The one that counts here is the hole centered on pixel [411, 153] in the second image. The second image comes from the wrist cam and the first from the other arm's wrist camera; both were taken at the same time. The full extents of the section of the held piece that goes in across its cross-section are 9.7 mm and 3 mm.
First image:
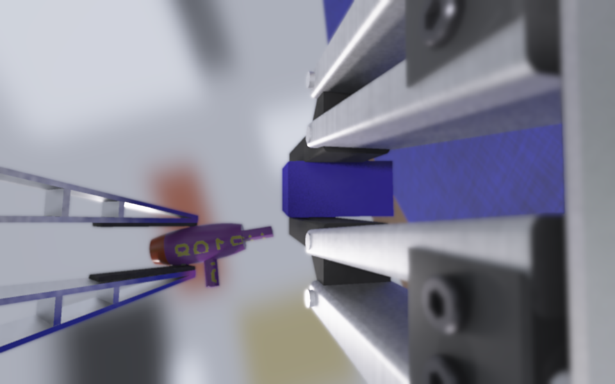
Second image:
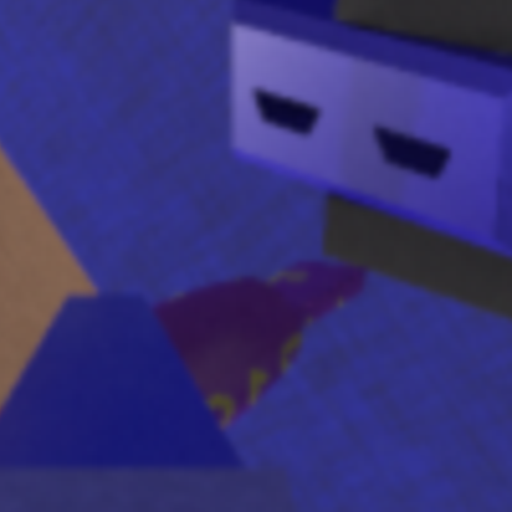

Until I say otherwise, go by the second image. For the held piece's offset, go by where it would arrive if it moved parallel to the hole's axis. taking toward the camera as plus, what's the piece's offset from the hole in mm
-11.2 mm

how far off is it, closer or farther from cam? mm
farther, 11.2 mm

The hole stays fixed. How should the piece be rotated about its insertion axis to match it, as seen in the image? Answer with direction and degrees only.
clockwise 13 degrees

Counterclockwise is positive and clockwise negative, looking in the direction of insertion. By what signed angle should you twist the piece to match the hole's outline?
-13°

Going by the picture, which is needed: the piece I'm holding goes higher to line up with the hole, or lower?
higher

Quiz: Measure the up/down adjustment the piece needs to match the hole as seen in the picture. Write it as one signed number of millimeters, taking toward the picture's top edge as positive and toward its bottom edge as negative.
+9.2 mm

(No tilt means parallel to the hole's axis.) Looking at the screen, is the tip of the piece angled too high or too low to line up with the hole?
Too high
